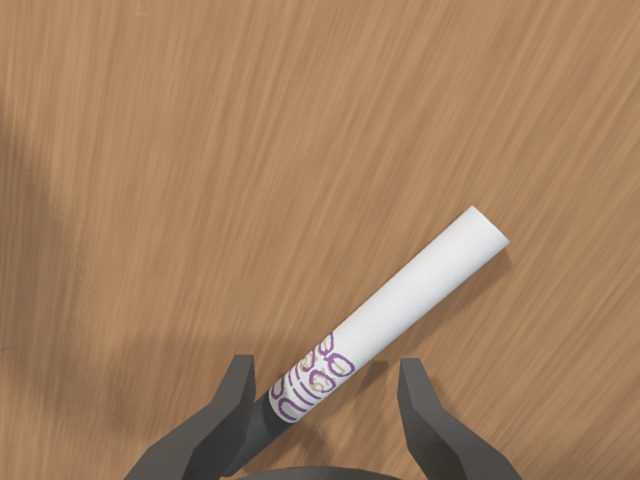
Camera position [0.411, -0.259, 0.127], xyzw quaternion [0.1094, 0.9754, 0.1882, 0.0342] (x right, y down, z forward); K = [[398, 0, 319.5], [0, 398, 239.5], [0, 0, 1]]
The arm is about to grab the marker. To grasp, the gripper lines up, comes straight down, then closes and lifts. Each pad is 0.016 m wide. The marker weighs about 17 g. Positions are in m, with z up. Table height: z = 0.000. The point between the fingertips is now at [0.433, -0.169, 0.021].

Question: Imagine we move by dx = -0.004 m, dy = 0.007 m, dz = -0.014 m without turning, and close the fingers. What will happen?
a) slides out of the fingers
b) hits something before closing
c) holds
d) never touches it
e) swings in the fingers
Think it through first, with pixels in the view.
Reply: Open fingertips: [277, 361] and [406, 364]
Their height above the table: 0.007 m
Way in: clear.
The fingers overlap it by 0.009 m from their tips.
Width at the pads: 0.032 m
Once gripped, the pads press on it head-on.
Weight: about 17 g
Center of mass: [337, 357], 0.005 m horizontally from the middle of where it's gripped
The pads can hold that.
Answer: c

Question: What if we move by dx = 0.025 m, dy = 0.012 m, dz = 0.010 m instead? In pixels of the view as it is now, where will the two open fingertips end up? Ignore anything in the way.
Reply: [186, 436] and [331, 440]

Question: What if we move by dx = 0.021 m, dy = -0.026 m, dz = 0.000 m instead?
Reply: [168, 322] and [319, 325]

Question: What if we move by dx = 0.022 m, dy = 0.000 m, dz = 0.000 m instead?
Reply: [193, 385] and [334, 388]
